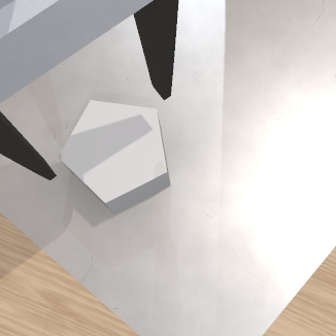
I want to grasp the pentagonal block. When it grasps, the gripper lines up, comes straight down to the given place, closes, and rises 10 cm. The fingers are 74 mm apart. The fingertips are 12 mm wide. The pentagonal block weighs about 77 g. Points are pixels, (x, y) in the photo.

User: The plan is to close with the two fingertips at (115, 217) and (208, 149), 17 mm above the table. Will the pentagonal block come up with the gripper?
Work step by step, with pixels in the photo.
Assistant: Way in: clear.
The fingers overlap it by 11 mm from their tips.
They meet a corner or a slope.
That's too steep for friction to hold.
Answer: No
